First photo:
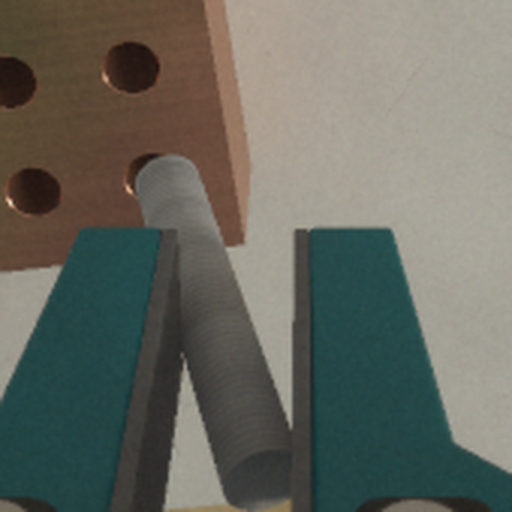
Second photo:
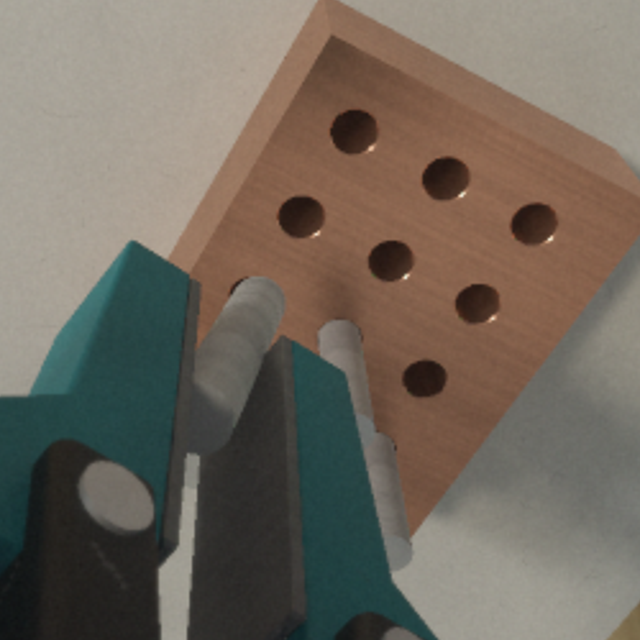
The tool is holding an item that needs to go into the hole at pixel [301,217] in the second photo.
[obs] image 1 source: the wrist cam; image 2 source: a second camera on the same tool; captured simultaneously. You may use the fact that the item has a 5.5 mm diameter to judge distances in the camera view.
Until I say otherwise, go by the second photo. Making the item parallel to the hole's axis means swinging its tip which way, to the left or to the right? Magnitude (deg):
left, 7°

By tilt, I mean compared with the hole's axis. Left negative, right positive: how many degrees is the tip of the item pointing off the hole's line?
7°

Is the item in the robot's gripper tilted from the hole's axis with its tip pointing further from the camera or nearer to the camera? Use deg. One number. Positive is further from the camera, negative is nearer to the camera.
16

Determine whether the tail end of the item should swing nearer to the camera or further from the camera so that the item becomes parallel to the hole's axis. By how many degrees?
further, 16°

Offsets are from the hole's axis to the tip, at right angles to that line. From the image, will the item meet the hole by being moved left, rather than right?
No

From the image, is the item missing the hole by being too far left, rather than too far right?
Yes

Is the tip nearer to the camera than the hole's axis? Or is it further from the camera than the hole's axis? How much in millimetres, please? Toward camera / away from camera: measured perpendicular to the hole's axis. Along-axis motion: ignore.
nearer, 3.4 mm

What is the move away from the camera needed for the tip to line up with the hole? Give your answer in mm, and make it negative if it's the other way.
3.4

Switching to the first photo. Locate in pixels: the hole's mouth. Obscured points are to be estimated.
(131, 68)

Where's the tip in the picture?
(167, 181)

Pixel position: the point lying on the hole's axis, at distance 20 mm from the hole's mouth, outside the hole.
(104, 158)

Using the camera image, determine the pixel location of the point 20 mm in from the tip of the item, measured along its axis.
(219, 342)

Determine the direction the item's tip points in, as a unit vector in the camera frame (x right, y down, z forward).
[-0.27, -0.49, 0.83]

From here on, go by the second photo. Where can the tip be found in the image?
(259, 302)

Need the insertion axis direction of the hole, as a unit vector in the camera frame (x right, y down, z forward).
[0.00, -0.37, 0.93]

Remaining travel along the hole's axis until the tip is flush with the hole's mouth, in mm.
25.5 mm

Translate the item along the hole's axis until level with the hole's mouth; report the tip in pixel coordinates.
(258, 195)

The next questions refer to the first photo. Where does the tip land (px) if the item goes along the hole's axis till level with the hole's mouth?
(190, 63)
